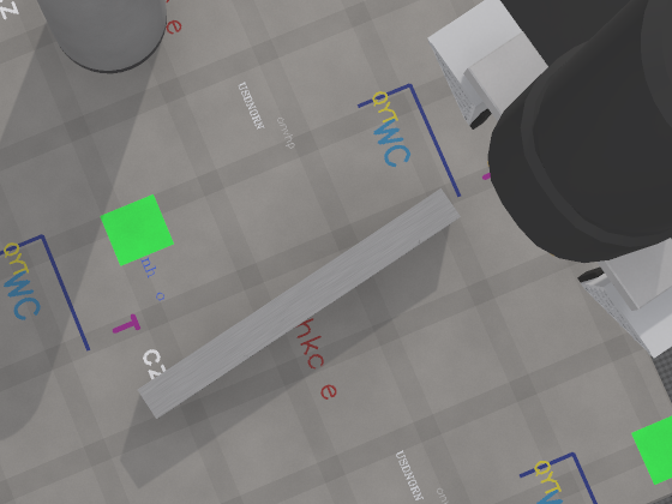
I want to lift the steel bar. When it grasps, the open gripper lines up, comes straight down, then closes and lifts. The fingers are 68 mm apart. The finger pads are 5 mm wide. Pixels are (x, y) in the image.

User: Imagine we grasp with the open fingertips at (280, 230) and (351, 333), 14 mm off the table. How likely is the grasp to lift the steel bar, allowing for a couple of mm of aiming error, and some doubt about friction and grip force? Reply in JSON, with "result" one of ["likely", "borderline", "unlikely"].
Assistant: {"result": "likely"}
